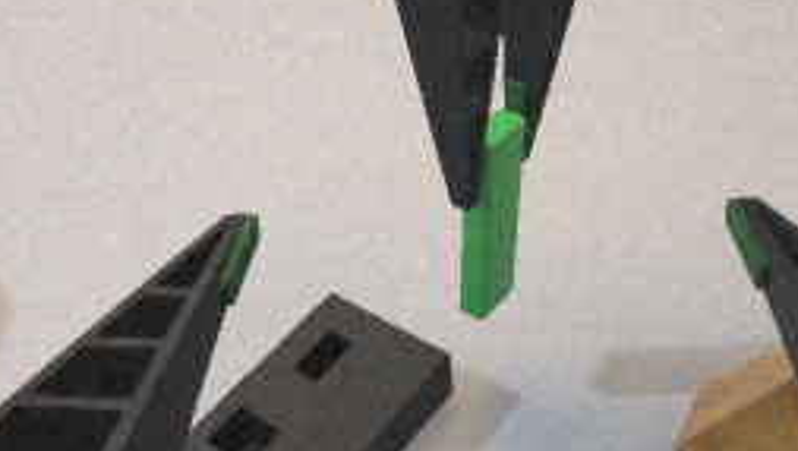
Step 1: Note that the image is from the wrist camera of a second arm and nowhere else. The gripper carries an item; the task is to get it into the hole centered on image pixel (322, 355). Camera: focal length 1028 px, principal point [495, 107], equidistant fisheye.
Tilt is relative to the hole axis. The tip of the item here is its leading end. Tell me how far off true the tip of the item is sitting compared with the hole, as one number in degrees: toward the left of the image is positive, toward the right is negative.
4°
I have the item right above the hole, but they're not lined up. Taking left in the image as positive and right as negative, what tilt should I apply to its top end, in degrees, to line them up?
4°
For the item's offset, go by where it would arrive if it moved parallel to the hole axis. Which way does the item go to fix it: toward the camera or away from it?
Toward the camera, 2 mm.
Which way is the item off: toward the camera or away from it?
Away from the camera, 2 mm.
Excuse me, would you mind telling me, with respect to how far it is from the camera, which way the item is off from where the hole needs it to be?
Too far from the camera
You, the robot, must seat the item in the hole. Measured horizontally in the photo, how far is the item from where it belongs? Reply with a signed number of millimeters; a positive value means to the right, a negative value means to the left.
+44 mm
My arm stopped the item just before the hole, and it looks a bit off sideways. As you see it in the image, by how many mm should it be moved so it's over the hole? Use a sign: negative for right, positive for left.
+44 mm
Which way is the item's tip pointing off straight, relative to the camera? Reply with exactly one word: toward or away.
toward
